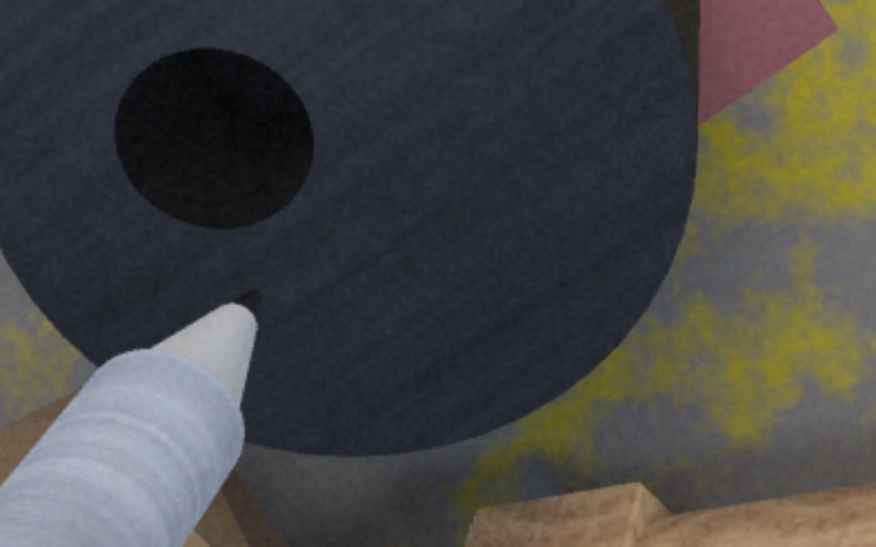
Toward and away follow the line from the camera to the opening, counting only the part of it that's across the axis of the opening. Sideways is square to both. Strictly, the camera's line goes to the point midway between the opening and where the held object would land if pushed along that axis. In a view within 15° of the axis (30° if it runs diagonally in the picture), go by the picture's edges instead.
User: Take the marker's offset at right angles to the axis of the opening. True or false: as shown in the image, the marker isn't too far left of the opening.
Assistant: True
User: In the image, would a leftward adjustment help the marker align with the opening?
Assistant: Yes
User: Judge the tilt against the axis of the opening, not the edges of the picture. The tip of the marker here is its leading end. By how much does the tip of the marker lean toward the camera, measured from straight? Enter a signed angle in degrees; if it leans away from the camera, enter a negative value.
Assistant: 4°
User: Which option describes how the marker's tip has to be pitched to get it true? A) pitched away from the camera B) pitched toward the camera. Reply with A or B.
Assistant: A
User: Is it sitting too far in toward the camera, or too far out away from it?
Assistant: Too far out away from it
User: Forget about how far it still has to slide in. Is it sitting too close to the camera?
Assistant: No
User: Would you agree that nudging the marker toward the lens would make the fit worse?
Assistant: No
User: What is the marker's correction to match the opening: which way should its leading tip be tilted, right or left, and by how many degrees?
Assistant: Left, 6 degrees
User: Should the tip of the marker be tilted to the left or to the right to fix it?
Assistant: The tip should be tilted to the left.
